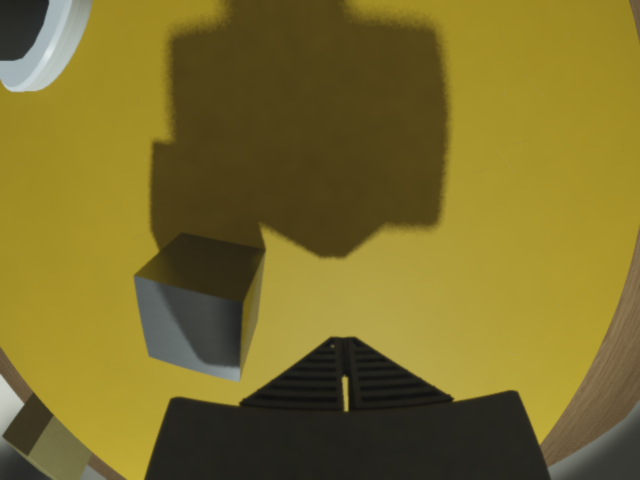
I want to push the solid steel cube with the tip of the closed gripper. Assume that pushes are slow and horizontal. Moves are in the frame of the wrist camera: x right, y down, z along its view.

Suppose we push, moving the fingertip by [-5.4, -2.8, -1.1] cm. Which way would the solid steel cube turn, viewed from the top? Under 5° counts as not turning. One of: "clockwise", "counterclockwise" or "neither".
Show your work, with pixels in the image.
The push goes from [342, 340] to [216, 281].
In the image, it goes mostly left.
The center of mass is at [205, 303]. Projected to the push's height, it's at [201, 311].
The push's line passes above the center of mass.
Pushing left, above the center of mass, turns it counterclockwise.
Answer: counterclockwise
